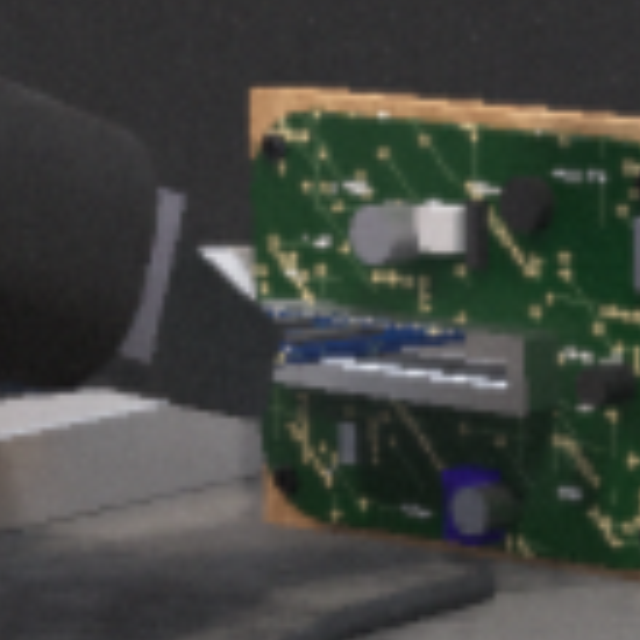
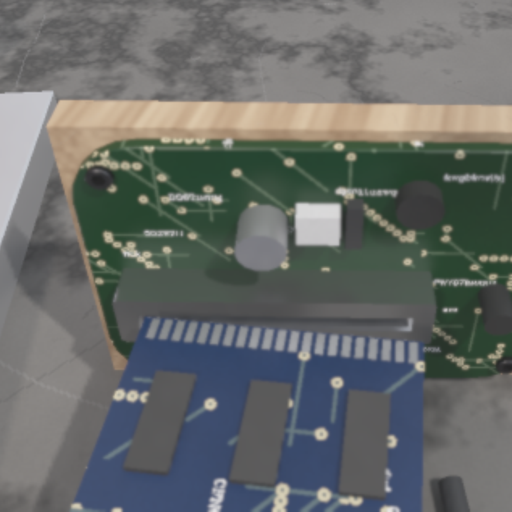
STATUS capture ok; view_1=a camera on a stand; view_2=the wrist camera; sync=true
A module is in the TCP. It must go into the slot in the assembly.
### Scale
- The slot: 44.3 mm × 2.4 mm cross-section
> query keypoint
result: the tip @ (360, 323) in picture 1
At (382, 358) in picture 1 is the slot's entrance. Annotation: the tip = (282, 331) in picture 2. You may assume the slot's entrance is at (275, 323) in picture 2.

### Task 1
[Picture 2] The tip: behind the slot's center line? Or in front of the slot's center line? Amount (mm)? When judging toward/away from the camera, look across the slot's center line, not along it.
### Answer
In front, 5.6 mm
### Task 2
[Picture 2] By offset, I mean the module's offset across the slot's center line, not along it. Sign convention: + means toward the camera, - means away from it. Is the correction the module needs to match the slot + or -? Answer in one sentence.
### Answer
The correction is -.
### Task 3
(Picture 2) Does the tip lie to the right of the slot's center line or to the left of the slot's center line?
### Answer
Right
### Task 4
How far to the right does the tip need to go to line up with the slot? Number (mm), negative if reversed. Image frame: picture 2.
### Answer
-1.1
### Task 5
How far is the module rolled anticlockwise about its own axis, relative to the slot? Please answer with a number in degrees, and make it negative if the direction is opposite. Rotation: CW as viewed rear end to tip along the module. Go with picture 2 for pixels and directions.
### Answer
+1
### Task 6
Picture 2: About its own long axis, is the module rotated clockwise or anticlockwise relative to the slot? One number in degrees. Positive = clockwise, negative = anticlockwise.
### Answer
-1
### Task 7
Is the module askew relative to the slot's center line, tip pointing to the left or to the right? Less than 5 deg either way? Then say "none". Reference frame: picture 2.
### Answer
Right
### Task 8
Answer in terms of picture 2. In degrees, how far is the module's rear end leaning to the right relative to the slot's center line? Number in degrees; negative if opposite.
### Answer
-7
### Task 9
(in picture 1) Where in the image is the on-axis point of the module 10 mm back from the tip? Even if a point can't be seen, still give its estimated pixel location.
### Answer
(302, 330)
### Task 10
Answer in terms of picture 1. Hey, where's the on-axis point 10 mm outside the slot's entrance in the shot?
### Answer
(331, 366)
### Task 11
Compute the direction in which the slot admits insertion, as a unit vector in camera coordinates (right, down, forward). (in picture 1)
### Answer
[0.58, -0.21, 0.79]
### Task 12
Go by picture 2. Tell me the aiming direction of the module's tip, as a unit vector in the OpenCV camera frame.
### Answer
[0.12, -0.60, 0.79]
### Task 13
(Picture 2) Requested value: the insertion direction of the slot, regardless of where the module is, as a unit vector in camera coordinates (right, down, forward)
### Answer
[0.00, -0.61, 0.79]
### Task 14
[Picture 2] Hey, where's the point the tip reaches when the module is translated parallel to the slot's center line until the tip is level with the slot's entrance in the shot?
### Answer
(283, 302)
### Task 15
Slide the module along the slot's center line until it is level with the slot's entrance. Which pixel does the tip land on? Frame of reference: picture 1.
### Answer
(389, 319)
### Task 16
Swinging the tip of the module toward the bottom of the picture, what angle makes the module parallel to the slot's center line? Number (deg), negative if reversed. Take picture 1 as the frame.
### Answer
-2
